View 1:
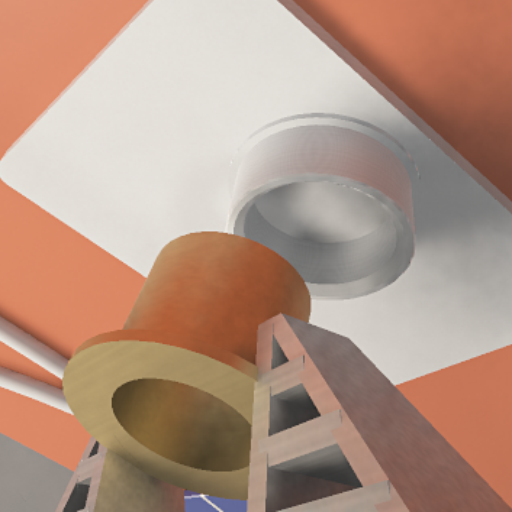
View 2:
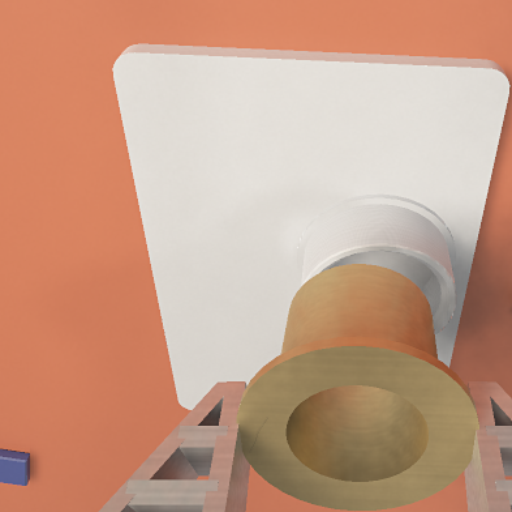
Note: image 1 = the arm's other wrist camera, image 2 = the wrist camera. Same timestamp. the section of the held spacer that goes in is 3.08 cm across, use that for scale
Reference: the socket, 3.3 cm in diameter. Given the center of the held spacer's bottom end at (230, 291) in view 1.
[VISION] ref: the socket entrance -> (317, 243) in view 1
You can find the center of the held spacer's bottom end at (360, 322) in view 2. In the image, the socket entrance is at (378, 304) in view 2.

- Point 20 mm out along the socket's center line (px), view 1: (312, 322)
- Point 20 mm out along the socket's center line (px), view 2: (381, 370)
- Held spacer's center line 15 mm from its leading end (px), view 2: (358, 377)
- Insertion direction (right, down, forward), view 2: [-0.01, -0.56, 0.83]
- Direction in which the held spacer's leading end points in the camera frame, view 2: [0.02, -0.46, 0.89]
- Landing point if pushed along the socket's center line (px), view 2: (359, 256)
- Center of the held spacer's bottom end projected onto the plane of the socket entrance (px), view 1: (245, 214)
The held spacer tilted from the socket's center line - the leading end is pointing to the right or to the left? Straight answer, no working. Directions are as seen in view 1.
Right
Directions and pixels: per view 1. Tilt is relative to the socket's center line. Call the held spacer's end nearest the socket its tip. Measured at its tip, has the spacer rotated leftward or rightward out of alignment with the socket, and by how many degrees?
Rightward, 6°
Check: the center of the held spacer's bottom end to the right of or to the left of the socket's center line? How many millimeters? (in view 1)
16.1 mm left
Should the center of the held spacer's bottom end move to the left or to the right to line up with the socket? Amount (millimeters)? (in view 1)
16.1 mm right
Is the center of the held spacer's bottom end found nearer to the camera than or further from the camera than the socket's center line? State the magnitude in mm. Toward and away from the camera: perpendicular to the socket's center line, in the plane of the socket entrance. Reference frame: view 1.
5.8 mm nearer
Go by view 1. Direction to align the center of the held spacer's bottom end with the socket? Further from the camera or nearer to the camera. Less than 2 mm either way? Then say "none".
Further
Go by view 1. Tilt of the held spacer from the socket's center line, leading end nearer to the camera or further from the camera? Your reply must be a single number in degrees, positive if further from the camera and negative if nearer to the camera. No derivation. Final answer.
3
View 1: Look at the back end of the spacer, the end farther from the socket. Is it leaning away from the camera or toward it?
Toward it
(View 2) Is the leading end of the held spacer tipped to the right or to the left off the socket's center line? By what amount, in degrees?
1° right
